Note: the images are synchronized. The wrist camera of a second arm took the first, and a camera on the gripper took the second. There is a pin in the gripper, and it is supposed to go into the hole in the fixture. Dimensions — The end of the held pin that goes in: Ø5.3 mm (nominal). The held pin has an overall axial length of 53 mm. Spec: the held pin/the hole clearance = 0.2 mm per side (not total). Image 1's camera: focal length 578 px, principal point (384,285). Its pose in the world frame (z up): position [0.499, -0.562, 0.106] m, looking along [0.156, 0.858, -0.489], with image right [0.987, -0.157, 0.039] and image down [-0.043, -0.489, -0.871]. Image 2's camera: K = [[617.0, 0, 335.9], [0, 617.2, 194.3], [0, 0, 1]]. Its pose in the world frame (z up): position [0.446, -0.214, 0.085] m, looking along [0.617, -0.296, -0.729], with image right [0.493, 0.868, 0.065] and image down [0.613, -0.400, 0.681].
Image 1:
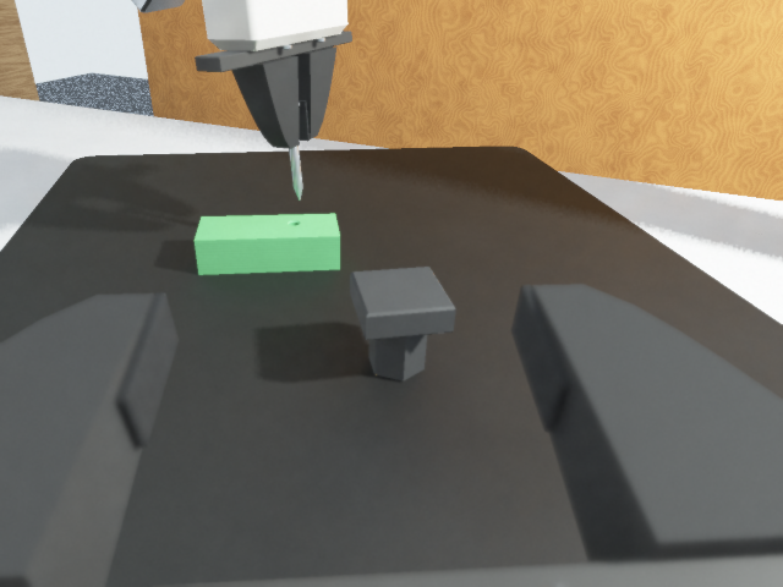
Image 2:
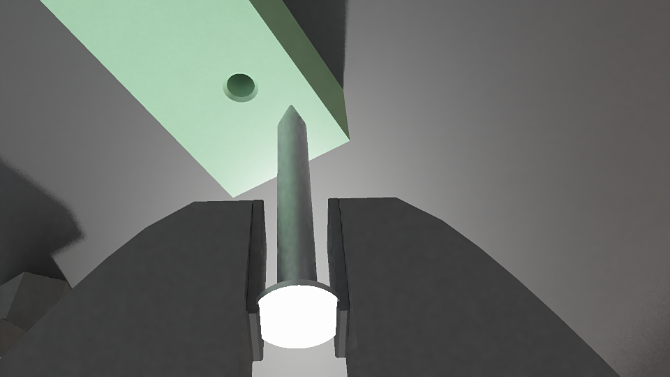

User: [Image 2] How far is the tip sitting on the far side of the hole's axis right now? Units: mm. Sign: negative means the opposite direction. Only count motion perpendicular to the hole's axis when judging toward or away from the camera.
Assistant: -3
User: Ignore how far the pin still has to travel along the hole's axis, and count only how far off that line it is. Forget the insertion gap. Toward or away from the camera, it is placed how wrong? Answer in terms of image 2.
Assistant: Too much toward the camera
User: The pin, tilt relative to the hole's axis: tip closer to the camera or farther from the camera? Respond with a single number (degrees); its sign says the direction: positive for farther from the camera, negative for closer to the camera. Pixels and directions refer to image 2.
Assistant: +5
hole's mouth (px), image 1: (293,223)
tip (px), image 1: (299,200)
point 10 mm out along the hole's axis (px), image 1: (293,206)
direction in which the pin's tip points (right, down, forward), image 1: [0.04, 0.89, 0.45]
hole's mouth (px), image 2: (240,87)
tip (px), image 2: (291,106)
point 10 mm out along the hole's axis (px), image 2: (238,116)
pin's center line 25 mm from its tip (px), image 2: (293,184)
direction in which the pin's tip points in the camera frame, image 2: [-0.07, -0.61, 0.79]
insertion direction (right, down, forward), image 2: [-0.06, -0.68, 0.73]
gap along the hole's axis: 10 mm
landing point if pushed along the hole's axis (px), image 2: (290,79)
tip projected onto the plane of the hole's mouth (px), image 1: (300,216)
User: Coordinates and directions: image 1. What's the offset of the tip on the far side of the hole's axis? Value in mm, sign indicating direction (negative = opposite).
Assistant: +10
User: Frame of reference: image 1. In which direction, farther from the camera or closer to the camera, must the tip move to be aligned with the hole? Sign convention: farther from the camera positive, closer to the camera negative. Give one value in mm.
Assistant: -10
